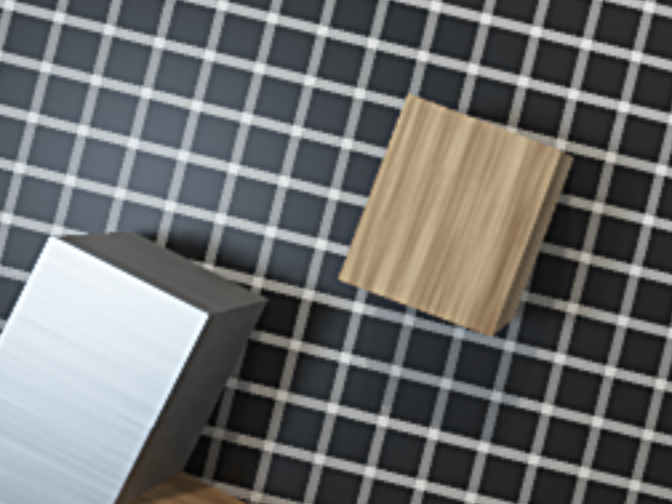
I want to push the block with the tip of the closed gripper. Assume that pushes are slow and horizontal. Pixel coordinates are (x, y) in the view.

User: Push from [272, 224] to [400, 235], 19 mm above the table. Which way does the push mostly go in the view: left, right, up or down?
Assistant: right

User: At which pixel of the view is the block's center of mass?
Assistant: [464, 213]

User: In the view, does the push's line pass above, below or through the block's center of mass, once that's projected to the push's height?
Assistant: Below it

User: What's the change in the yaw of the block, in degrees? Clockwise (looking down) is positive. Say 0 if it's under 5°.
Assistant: -16
